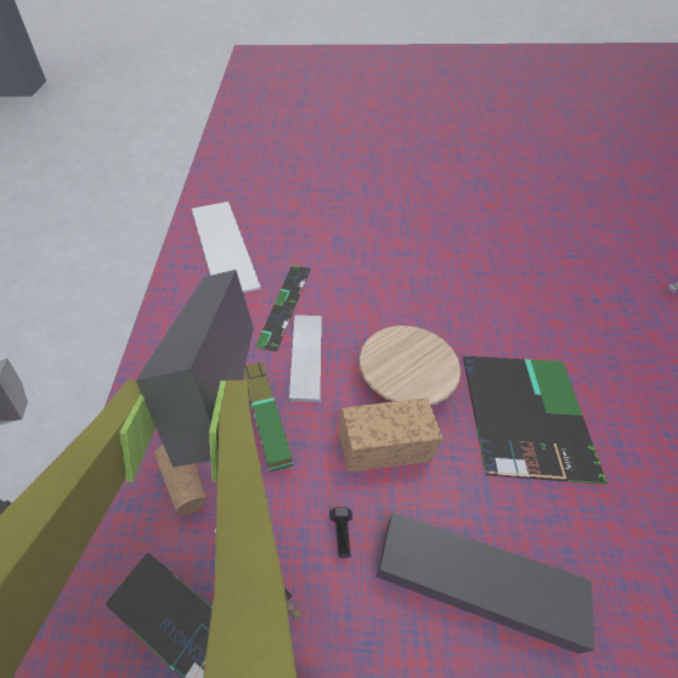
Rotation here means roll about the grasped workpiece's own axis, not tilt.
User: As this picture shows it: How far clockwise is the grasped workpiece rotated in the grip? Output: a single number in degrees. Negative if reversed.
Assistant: -15
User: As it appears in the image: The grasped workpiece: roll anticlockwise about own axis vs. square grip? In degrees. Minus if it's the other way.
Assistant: 15
